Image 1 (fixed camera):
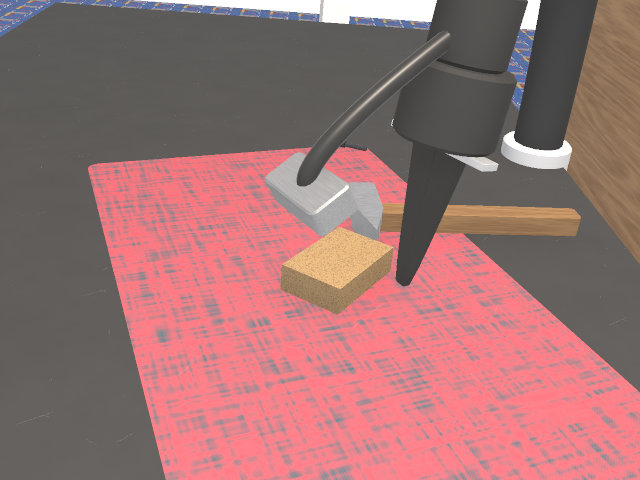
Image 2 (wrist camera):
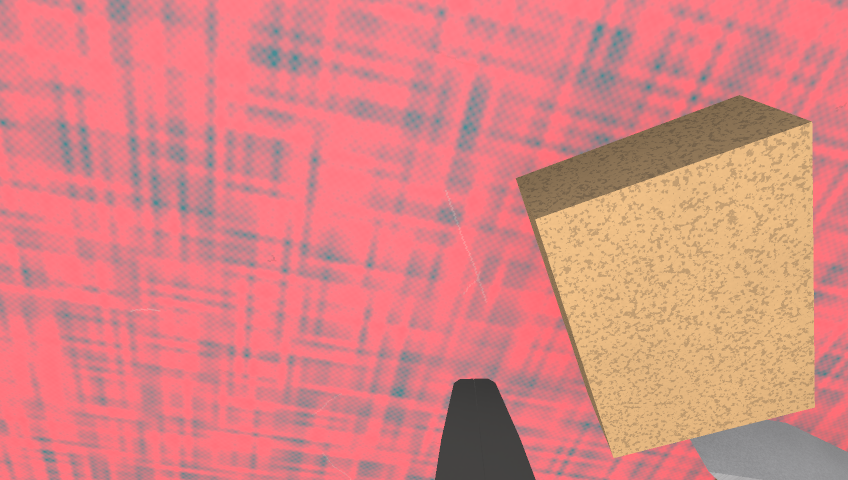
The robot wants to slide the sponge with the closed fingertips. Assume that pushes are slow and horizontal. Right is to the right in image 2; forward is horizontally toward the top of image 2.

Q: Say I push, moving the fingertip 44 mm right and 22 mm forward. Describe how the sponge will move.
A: It slides along with almost no turn.
